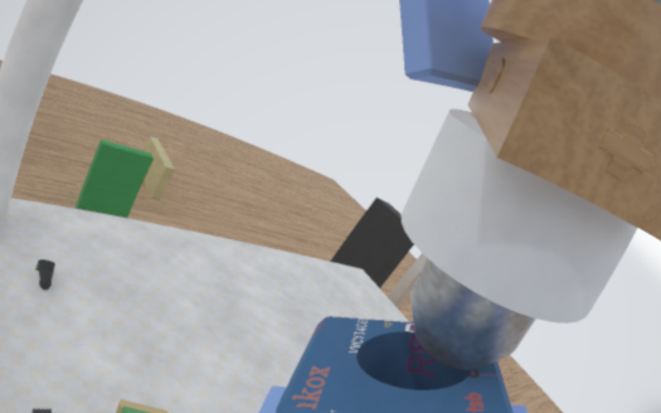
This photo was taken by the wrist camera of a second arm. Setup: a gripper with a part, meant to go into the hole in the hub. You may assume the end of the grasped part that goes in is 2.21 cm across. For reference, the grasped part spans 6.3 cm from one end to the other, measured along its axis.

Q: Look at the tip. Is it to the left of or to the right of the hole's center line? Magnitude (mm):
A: 6.8 mm right
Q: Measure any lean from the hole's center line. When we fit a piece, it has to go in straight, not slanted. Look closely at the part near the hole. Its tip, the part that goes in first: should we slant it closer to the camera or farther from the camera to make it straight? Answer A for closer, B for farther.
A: A
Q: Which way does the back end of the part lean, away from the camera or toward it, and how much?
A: Toward the camera, 11 degrees.
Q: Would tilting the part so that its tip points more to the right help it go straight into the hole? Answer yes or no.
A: yes
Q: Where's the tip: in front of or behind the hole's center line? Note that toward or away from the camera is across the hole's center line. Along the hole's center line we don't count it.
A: behind
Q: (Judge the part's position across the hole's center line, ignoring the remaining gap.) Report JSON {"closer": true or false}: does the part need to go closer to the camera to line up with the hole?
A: {"closer": true}
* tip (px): (452, 339)
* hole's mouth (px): (415, 357)
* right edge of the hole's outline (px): (473, 364)
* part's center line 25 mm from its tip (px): (513, 228)
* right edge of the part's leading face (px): (489, 353)
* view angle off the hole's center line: 61°
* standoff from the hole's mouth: 3.4 mm
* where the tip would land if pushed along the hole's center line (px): (450, 355)
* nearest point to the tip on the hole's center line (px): (416, 341)
